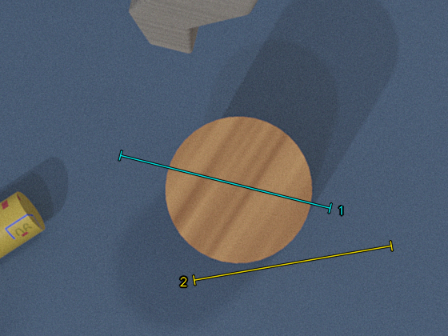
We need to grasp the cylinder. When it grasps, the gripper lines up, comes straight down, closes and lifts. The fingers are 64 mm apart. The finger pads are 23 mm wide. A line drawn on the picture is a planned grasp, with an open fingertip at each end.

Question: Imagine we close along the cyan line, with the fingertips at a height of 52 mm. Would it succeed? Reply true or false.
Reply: false
